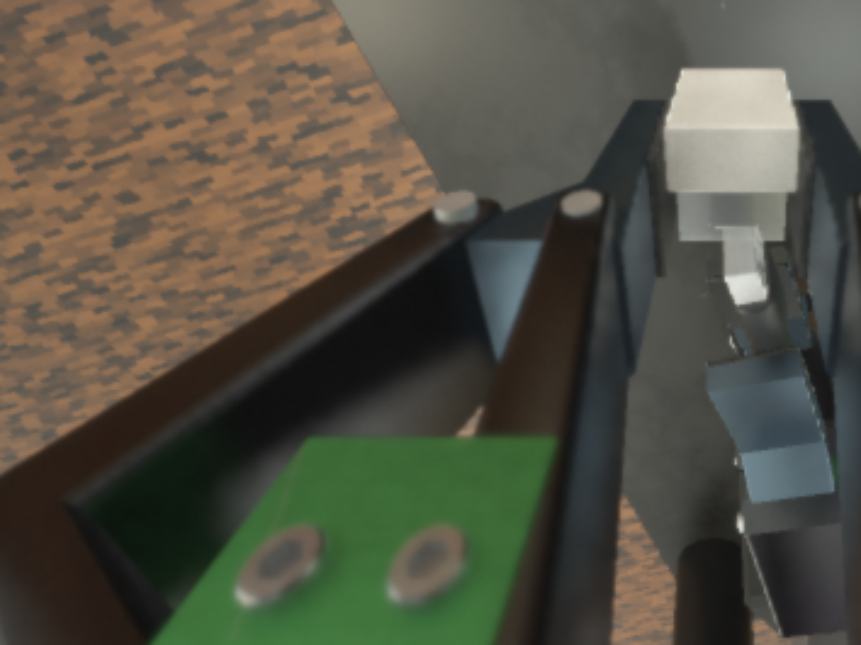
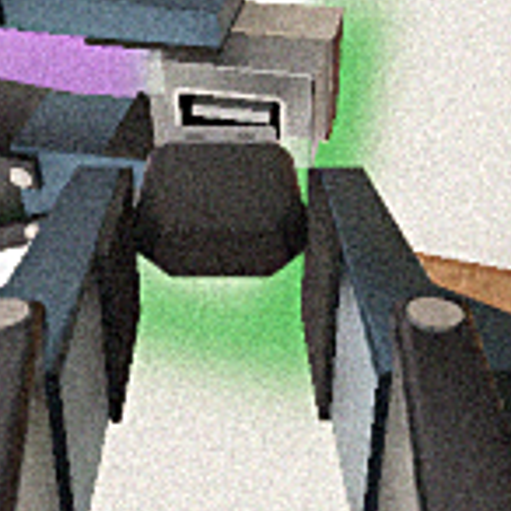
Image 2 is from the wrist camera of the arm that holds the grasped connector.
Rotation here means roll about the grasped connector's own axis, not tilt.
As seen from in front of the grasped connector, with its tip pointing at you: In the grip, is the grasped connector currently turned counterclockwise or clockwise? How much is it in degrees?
0°

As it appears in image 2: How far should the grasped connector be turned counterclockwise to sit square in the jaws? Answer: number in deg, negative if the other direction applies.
0
